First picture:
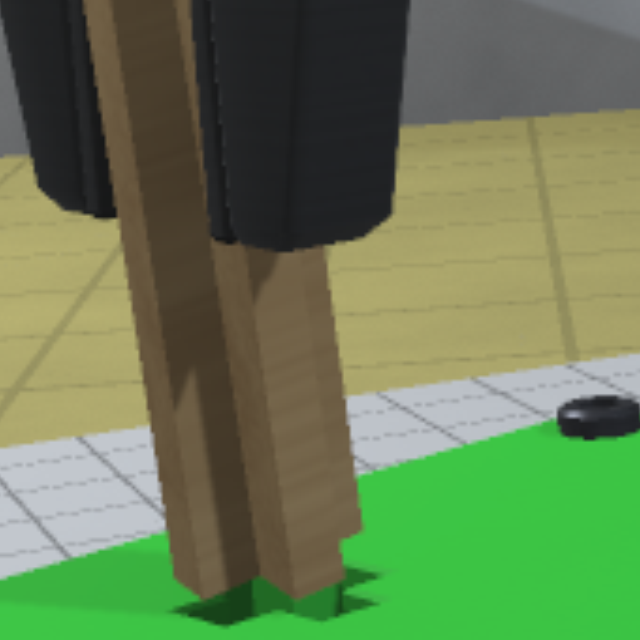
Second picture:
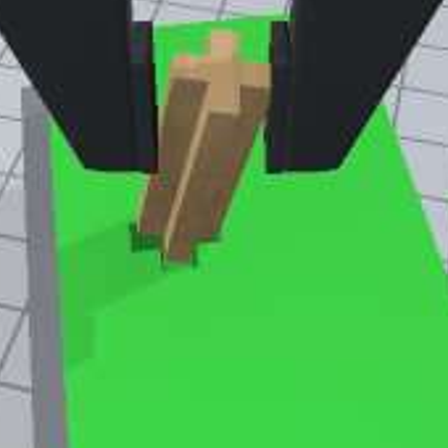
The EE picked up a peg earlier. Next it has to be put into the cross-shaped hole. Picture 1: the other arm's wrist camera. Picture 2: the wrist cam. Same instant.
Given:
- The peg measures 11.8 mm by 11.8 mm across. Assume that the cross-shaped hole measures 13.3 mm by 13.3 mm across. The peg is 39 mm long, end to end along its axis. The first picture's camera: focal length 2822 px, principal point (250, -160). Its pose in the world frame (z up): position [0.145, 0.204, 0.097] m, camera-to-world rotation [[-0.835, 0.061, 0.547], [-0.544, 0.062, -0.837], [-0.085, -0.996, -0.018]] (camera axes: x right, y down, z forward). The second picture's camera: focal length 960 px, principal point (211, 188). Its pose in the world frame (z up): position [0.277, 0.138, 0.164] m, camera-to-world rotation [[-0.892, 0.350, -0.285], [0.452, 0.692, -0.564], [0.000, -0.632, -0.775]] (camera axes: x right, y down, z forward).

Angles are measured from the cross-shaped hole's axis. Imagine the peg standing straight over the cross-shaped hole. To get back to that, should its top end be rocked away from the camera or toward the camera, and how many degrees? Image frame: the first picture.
Away from the camera, 13.1 degrees.
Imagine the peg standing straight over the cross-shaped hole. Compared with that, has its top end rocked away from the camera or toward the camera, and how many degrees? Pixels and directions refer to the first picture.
Toward the camera, 13.1 degrees.
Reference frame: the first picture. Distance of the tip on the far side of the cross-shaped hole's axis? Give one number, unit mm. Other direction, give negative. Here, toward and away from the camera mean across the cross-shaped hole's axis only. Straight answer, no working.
-1
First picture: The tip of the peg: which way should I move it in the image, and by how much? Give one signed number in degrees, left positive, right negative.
3.2°
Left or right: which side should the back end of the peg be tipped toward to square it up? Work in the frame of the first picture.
Right
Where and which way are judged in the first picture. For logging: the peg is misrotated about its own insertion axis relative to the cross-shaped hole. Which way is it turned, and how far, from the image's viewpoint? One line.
clockwise 8.5 degrees
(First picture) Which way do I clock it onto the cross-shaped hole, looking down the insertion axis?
Counterclockwise
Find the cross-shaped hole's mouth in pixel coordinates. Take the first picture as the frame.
(284, 590)
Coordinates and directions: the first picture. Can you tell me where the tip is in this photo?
(269, 555)
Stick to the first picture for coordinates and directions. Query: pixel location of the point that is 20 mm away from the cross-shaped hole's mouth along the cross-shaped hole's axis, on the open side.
(257, 271)
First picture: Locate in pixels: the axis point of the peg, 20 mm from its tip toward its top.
(225, 257)
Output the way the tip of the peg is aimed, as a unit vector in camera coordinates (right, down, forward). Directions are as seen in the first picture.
[0.13, 0.96, 0.24]
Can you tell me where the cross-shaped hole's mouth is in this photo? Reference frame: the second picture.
(176, 231)
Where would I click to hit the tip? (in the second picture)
(177, 226)
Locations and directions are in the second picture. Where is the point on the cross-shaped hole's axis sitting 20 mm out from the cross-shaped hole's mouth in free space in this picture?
(172, 142)
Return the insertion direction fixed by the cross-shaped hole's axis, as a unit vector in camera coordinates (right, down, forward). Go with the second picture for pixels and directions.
[0.00, 0.63, 0.78]
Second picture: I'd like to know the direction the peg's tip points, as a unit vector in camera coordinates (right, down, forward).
[-0.17, 0.49, 0.85]
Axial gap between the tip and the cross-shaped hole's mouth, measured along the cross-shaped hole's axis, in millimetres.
2 mm
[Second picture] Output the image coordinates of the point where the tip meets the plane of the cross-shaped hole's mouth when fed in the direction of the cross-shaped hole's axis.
(177, 236)
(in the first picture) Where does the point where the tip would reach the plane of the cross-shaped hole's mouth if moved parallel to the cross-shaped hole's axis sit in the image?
(273, 594)
